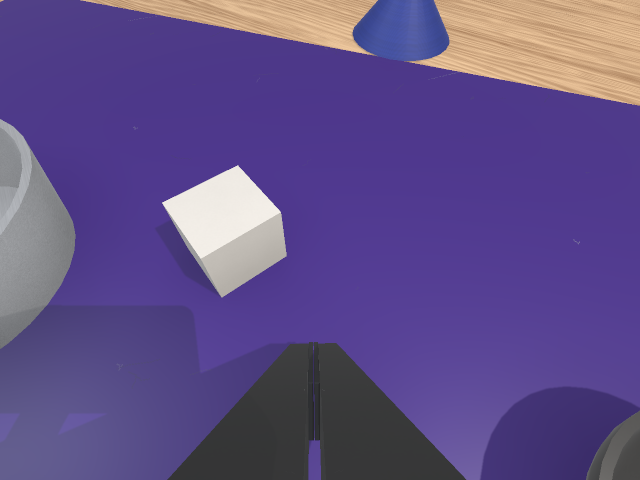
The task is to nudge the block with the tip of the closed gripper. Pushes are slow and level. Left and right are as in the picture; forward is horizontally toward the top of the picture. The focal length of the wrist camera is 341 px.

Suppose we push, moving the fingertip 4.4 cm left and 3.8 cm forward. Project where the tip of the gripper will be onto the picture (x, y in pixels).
[212, 272]

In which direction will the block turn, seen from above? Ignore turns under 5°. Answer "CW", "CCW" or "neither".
CW
